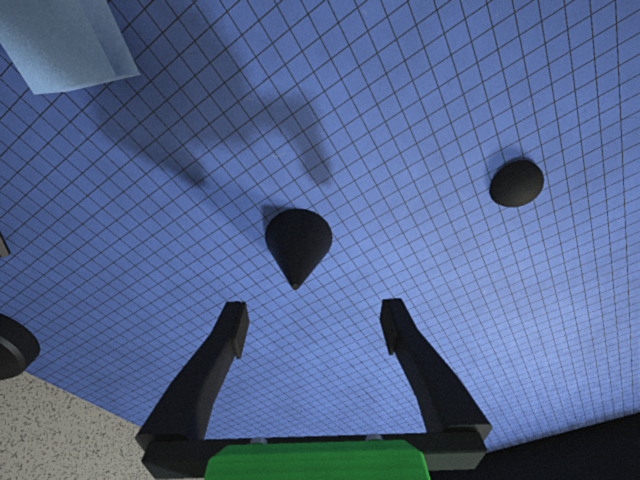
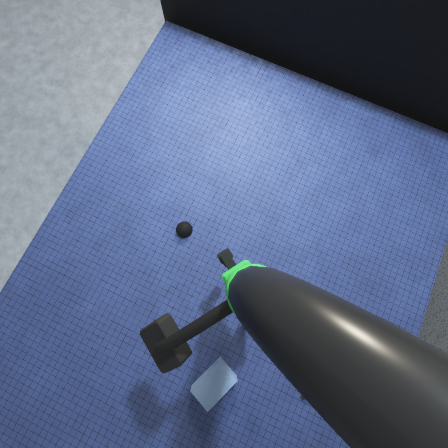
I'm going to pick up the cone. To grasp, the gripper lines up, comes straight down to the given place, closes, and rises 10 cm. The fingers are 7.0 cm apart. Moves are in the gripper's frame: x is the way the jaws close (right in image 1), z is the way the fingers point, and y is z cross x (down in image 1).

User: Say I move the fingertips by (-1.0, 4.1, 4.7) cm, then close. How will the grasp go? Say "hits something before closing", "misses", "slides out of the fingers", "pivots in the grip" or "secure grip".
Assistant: misses

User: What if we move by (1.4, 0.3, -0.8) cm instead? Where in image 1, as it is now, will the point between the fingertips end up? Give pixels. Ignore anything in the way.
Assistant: (341, 325)

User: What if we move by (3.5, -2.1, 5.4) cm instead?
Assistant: (366, 225)

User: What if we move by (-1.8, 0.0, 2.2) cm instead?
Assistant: (283, 283)
